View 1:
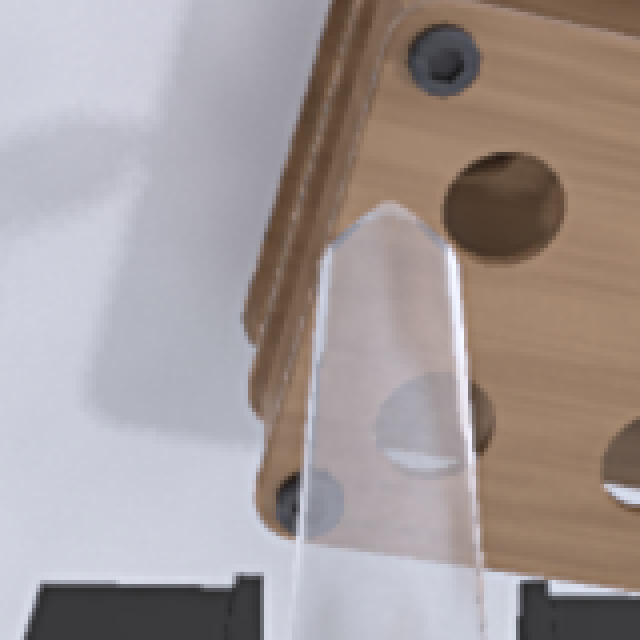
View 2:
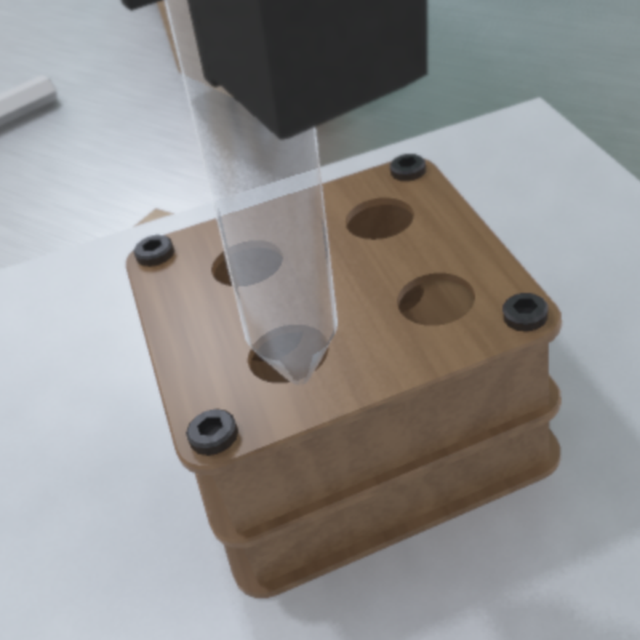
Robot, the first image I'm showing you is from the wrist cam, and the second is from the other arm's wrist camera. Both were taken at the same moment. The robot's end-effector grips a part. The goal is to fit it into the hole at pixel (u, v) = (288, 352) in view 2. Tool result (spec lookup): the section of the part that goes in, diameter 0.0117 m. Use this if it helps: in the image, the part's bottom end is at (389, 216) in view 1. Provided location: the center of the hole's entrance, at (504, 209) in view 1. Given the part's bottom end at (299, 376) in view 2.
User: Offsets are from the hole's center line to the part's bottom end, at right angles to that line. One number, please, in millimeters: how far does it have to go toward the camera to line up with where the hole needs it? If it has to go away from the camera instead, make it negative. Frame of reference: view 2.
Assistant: -13 mm
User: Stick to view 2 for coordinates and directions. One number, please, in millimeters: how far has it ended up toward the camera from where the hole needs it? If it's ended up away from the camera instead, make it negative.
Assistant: +13 mm
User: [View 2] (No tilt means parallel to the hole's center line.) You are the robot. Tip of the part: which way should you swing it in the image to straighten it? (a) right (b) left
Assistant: a
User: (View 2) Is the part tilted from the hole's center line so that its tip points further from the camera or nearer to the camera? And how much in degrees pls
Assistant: 7° further
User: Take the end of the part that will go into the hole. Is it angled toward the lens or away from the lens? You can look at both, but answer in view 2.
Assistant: Away from the lens
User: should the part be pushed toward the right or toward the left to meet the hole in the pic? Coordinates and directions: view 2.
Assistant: toward the left
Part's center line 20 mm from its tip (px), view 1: (389, 346)
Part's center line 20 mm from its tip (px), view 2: (281, 270)
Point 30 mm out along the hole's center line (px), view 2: (240, 187)
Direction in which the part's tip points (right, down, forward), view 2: [0.01, 0.69, 0.73]
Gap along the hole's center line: 7 mm
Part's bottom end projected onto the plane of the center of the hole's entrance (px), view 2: (310, 412)
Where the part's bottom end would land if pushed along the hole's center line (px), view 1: (379, 178)
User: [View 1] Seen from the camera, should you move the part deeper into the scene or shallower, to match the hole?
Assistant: Deeper
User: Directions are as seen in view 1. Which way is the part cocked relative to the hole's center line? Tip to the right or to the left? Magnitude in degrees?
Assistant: 7° right
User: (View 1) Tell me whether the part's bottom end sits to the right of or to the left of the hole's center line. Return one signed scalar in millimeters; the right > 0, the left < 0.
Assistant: -10
